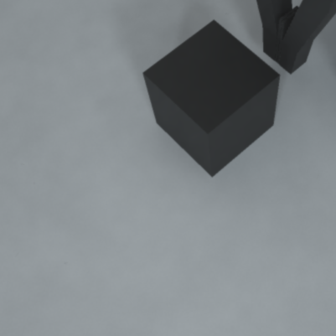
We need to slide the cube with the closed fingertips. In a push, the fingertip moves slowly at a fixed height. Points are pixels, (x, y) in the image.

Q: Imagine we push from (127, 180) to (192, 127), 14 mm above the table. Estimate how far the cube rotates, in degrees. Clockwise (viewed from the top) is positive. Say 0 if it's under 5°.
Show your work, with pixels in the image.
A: In the image, it goes mostly right.
The center of mass is at (213, 101). Projected to the push's height, it's at (213, 110).
The push's line passes through the center of mass.
Pushing right, through the center of mass, slides it with almost no turn.
Answer: 0
